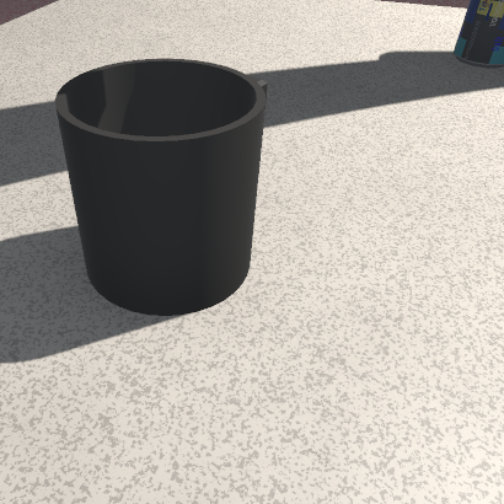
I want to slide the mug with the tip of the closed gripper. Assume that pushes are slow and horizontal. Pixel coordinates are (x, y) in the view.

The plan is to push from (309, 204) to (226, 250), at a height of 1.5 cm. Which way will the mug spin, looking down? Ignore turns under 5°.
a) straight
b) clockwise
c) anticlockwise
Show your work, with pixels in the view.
In the view, it goes mostly left.
The center of mass is at (174, 192). Projected to the push's height, it's at (175, 227).
The push's line passes below the center of mass.
Pushing left, below the center of mass, turns it clockwise.
Answer: b
